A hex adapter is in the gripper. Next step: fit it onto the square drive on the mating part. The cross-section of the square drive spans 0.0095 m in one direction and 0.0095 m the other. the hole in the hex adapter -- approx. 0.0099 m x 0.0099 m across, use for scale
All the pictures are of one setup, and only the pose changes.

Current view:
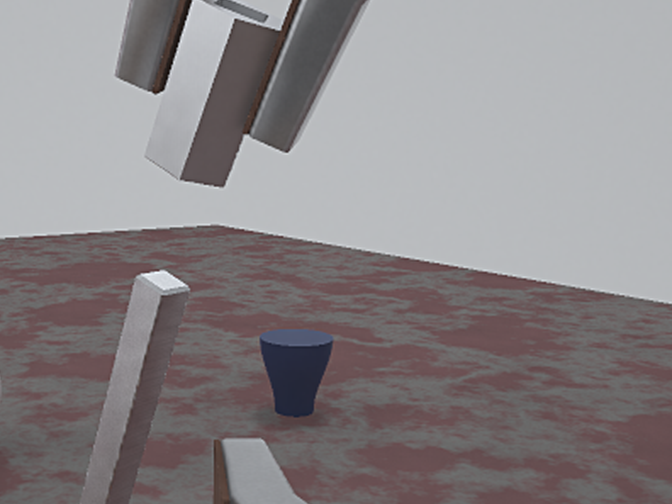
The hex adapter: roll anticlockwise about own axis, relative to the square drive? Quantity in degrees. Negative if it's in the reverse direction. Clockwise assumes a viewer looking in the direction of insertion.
35
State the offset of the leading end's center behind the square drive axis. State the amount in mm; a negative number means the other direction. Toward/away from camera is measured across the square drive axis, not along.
-1.8
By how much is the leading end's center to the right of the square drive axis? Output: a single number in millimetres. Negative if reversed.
-1.3
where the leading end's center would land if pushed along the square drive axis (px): x=157, y=281
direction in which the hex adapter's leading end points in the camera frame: [-0.31, 0.78, 0.55]

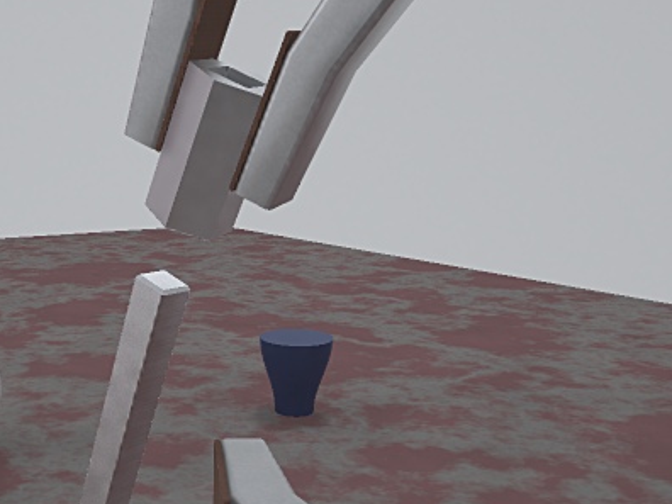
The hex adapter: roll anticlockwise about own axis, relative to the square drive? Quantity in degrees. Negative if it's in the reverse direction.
15
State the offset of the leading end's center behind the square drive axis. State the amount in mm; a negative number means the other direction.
1.7
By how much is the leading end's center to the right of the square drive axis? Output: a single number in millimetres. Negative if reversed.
1.7
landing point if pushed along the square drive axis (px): x=171, y=278
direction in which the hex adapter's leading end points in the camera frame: [-0.30, 0.79, 0.53]

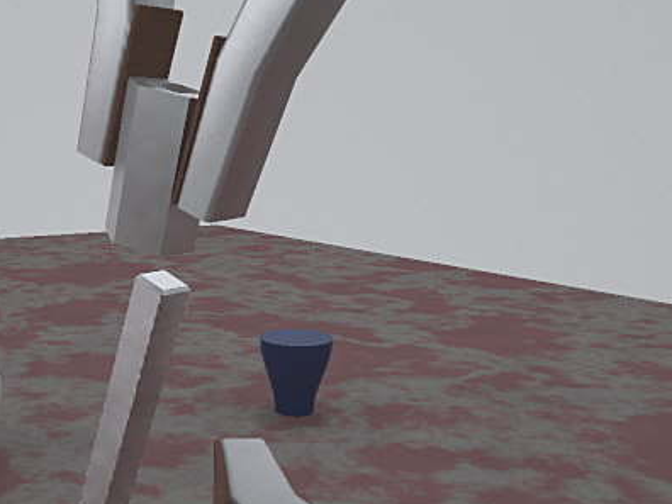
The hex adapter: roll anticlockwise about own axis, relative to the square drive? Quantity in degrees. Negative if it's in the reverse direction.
-1
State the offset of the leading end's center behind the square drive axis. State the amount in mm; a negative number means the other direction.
-5.8
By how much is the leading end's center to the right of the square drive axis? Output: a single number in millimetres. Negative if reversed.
-5.5
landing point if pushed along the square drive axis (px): x=137, y=284
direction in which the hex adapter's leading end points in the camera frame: [-0.19, 0.88, 0.43]
